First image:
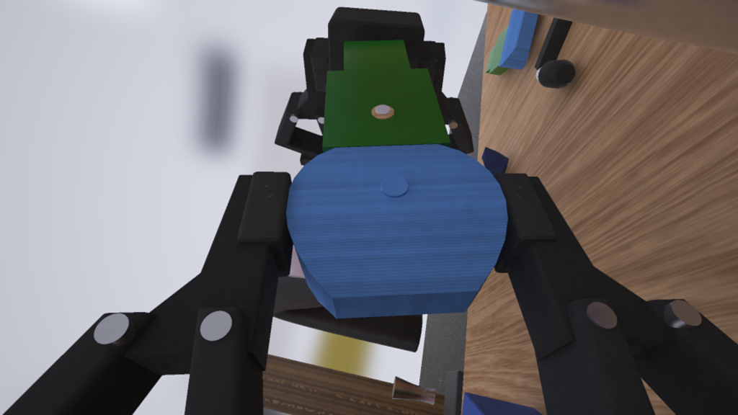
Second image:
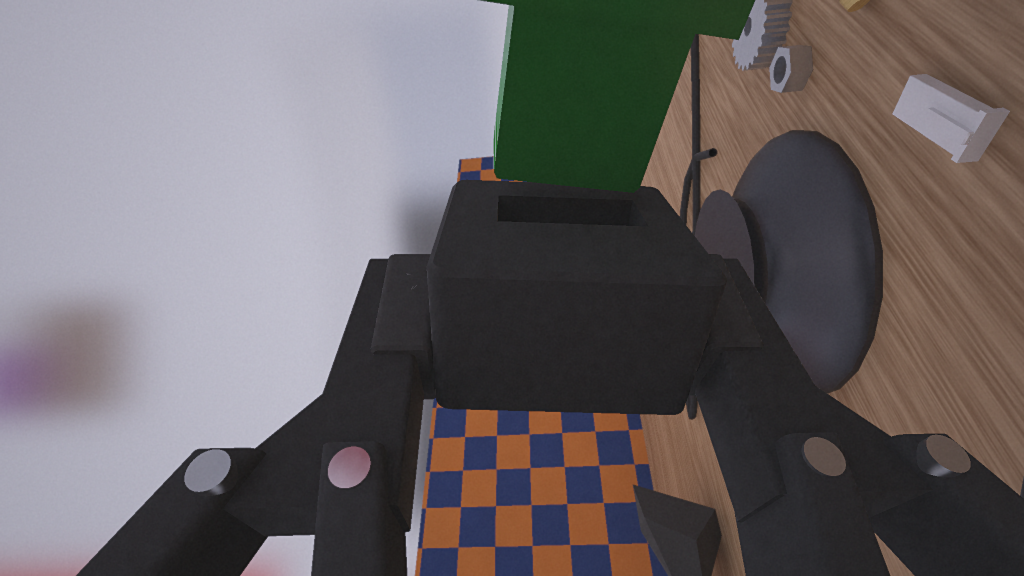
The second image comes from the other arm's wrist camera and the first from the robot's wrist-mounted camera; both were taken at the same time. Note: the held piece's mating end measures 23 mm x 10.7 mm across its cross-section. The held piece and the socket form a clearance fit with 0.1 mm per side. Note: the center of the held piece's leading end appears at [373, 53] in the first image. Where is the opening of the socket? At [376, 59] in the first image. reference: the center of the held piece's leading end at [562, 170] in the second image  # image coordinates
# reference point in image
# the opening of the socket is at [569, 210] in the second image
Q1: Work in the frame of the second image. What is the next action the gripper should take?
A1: Tilt the held piece's back end 7° left and 8° away from the camera, pivoting on its leading end. Turn it 3° clockwise, as seen from its back end. Shift the held piece 1.8 mm right and 3.7 mm towards the camera. Then slide it straight in.
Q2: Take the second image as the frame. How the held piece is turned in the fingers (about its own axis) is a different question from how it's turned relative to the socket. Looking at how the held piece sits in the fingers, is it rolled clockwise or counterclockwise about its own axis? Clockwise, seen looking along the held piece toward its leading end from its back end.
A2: Counterclockwise
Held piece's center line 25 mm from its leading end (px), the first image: [377, 88]
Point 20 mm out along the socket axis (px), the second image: [584, 75]
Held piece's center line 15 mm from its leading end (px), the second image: [584, 74]
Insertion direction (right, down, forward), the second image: [-0.04, 0.85, 0.53]
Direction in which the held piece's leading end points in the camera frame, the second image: [-0.14, 0.75, 0.65]
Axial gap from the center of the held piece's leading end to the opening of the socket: 5.2 mm
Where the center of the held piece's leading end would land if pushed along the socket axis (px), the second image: [559, 200]
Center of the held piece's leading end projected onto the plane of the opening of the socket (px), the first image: [373, 49]
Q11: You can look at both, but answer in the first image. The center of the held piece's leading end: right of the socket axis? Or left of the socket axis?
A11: Left
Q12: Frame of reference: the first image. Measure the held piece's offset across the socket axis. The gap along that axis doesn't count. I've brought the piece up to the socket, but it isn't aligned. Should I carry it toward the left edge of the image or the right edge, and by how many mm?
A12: The right edge, 1.4 mm
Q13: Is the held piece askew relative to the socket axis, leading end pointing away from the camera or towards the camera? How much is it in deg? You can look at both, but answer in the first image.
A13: 9° towards
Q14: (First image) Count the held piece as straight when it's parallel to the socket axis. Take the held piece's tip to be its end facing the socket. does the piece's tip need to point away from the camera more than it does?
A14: yes
